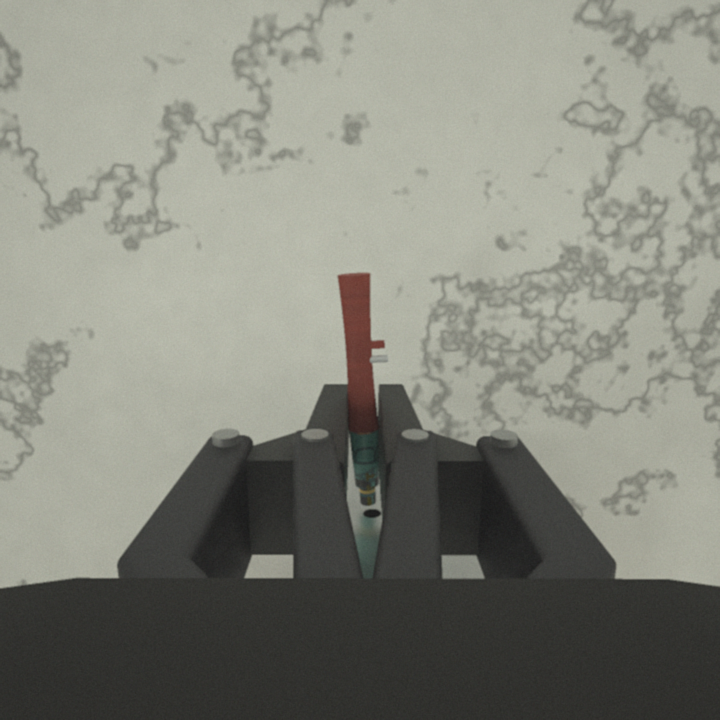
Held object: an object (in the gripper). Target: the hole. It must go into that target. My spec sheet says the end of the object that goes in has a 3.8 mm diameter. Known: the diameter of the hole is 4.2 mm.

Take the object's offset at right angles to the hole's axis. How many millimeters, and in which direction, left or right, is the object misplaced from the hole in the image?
0.9 mm, left
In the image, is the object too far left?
Yes
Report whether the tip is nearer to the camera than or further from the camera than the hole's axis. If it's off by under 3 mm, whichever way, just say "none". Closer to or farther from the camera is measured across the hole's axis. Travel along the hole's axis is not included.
none
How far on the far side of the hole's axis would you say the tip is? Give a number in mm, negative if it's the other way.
+2.4
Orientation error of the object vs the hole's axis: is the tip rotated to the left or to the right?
Right
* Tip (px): (368, 502)
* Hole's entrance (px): (372, 513)
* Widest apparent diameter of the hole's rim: 18 px
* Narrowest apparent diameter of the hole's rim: 9 px
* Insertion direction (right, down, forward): [0.02, 0.96, 0.27]
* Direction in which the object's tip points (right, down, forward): [0.06, 0.96, 0.27]
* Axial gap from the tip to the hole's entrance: 1.6 mm
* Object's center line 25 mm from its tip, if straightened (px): (366, 400)
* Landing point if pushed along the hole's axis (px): (368, 508)
